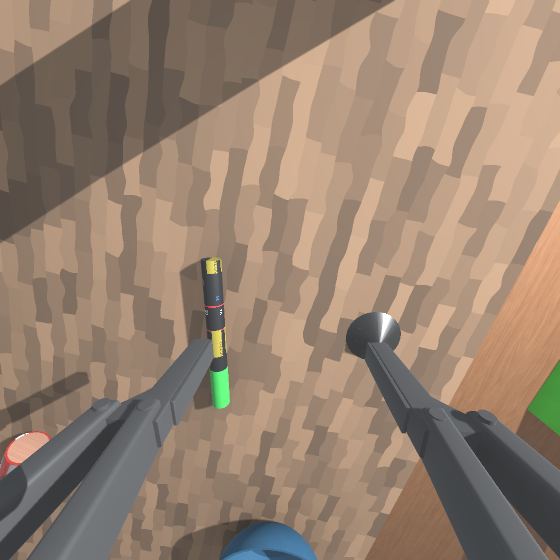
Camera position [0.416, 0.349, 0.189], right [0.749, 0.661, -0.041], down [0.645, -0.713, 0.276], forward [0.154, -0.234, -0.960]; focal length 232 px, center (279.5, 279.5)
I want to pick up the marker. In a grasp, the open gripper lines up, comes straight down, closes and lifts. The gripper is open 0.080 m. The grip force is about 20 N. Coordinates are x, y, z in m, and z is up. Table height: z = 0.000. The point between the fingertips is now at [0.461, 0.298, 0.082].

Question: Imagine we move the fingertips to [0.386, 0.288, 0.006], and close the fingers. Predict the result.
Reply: The fingers miss it, and close on air.

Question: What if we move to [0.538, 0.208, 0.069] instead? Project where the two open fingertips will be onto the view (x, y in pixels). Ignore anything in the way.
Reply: [229, 481] and [341, 486]

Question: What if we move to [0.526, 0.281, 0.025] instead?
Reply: [285, 369] and [384, 372]

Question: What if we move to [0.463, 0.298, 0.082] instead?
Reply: [215, 350] and [367, 353]

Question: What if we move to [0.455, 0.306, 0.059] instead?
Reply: [225, 312] and [356, 314]
